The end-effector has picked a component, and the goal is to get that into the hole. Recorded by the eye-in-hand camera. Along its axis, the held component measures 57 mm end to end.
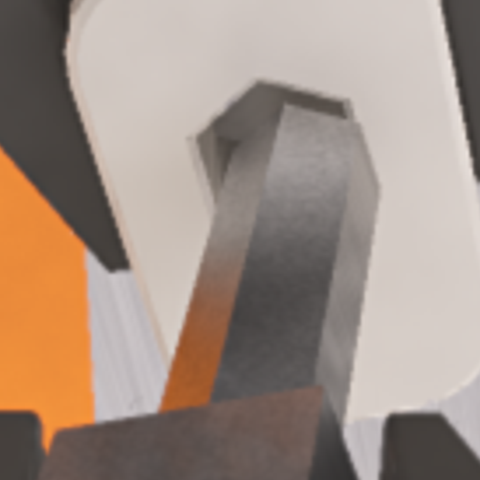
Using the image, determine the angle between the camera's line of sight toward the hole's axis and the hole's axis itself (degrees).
28
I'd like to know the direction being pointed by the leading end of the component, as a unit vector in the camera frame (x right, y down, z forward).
[0.17, -0.61, 0.77]
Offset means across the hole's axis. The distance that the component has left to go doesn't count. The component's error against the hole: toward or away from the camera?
Toward
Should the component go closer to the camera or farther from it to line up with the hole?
Farther
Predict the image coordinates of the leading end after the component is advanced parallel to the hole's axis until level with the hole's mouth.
x=305, y=149
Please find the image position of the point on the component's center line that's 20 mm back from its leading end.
x=274, y=316
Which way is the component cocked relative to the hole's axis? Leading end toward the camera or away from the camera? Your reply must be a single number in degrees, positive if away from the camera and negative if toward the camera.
-2
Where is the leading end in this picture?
x=307, y=165
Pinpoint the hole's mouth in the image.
x=278, y=161
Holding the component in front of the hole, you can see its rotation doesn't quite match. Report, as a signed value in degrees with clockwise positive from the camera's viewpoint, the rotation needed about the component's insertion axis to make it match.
+4 degrees
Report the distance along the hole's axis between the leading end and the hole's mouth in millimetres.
2.7 mm
